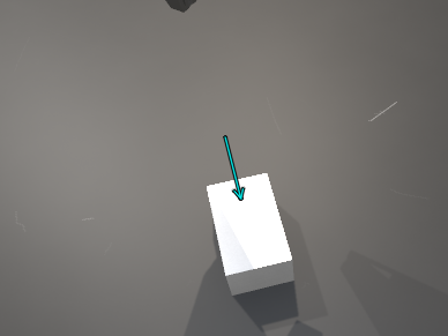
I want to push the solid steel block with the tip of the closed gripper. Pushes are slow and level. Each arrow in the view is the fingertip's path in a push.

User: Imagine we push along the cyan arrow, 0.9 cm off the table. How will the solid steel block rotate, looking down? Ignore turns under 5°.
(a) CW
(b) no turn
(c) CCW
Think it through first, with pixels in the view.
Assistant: The push goes from [225, 136] to [240, 198].
In the view, it goes mostly down.
The center of mass is at [249, 232].
The push's line passes through the center of mass.
Pushing down, through the center of mass, slides it with almost no turn.
Answer: b
